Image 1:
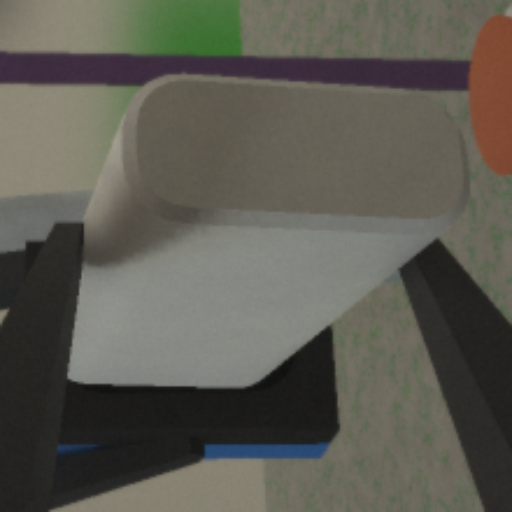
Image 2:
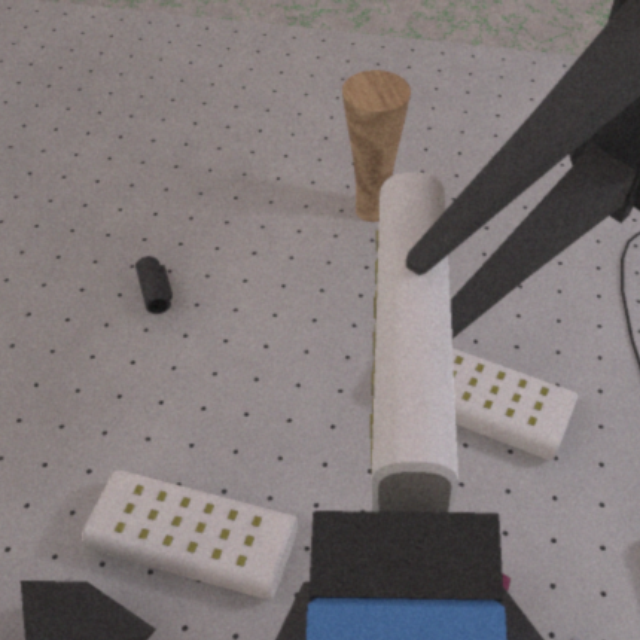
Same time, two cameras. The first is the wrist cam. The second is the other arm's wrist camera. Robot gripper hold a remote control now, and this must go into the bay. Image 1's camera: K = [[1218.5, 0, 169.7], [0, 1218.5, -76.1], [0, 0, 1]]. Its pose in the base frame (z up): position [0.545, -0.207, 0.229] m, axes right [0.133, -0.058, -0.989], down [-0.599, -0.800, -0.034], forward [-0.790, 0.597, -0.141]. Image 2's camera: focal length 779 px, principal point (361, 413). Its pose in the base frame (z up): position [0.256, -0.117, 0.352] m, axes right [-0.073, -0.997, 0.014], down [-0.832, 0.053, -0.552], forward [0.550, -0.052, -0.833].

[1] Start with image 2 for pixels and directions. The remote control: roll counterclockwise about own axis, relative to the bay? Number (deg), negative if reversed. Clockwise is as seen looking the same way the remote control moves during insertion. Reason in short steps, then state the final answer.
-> Across its tip, its midline runs from (378, 517) to (447, 518)
Matched to the bay, that would run from (378, 517) to (447, 518)
So it's rolled about 0°
So: 0

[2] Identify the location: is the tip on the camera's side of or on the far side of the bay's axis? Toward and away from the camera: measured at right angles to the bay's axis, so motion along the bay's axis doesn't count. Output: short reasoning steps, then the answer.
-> Image 2: tip at (412, 517), bay at (402, 552)
Image 1: tip at (160, 334), bay at (176, 331)
Let g be the gap along the axis, d the offset away from image 2's camera, and s the offset to the right in image 2
s ≈ 2.3 mm
In image 2 it looks 7.4 mm out along the axis: 0.97 g - 0.26 d = 7.4
In image 1 it looks -2.8 mm across the axis (right is positive): 1.0 d - 0.03 s = -2.8
Solving: g = 6.9 mm, d = -2.7 mm
So: Camera's side

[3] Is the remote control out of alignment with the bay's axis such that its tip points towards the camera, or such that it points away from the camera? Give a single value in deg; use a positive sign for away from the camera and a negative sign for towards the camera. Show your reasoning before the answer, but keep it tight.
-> Tip at (412, 517)
50 mm back along its center line: (411, 343)
If it were straight, that would be at (411, 321)
The difference has a component of 19.2 px away from the camera
At about 2.07 px/mm, that's 19.2 / 2.07 = 9.3 mm
Its back end leans asin(9.3 / 50) = 11° that way, so its tip points towards the camera
So: -11
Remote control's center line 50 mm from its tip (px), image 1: (220, 256)
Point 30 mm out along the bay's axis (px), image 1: (175, 287)
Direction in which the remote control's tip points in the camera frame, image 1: [-0.18, 0.51, 0.84]
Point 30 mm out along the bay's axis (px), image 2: (402, 426)
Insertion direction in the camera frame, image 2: [-0.02, 0.90, -0.43]
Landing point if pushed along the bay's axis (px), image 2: (413, 548)
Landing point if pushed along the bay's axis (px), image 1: (161, 343)
